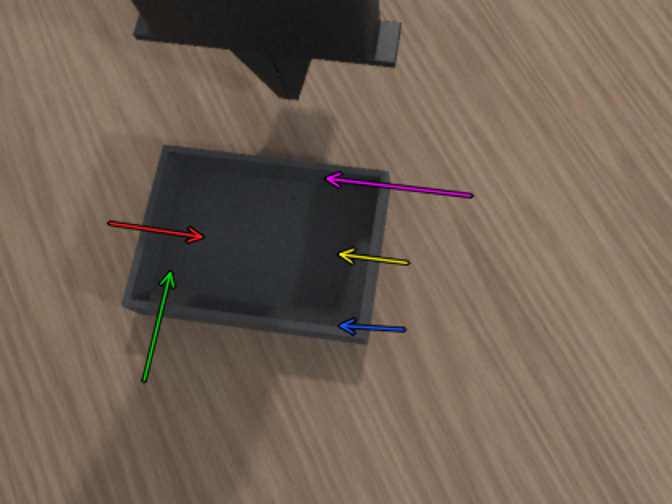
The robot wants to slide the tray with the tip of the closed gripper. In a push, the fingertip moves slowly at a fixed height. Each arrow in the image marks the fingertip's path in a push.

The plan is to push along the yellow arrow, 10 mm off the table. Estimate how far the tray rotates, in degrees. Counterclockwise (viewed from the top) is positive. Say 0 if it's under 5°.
0
